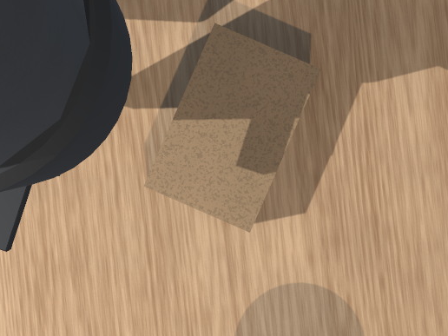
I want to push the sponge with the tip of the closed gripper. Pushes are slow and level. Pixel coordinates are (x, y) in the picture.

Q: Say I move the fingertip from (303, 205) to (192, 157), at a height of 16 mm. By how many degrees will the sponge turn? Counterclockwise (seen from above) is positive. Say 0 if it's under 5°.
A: -34
